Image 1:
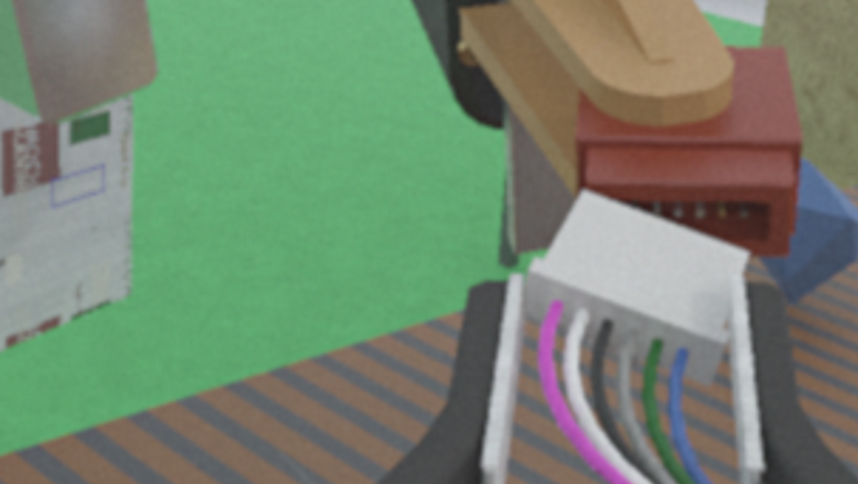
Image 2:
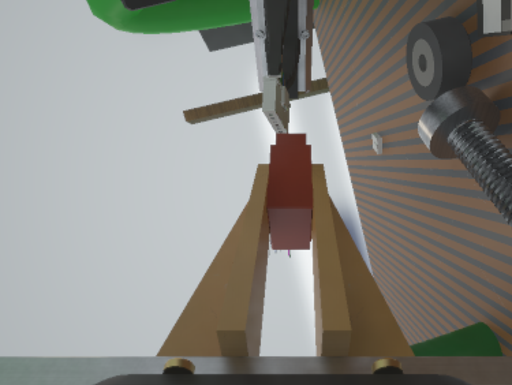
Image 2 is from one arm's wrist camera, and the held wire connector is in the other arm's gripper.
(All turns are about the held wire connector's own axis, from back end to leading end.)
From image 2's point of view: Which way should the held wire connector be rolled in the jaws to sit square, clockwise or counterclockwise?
clockwise
